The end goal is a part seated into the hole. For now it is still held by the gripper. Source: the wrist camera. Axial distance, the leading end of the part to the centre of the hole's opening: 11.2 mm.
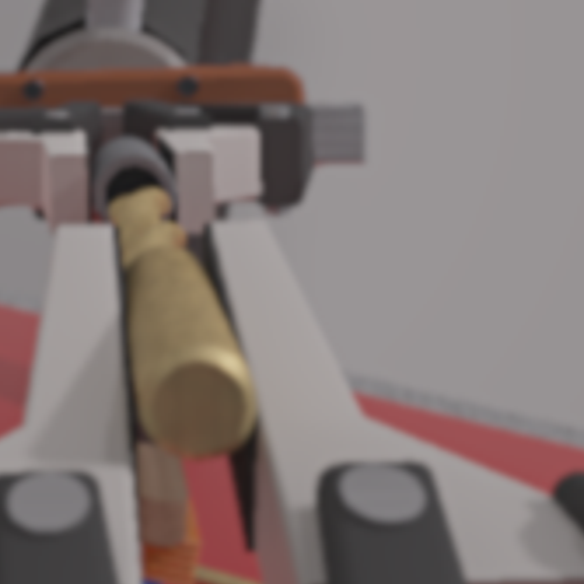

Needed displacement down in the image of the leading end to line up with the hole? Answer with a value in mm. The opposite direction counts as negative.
-0.1
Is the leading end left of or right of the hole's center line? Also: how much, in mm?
right, 0.1 mm
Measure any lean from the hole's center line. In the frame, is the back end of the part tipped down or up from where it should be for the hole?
down
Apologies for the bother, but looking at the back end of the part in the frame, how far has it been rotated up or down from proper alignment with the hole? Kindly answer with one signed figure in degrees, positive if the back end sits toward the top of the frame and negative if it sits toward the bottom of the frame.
-3°
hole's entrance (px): (134, 195)
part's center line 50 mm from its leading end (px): (178, 334)
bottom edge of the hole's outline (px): (134, 225)
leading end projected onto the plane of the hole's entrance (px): (135, 195)
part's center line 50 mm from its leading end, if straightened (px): (174, 302)
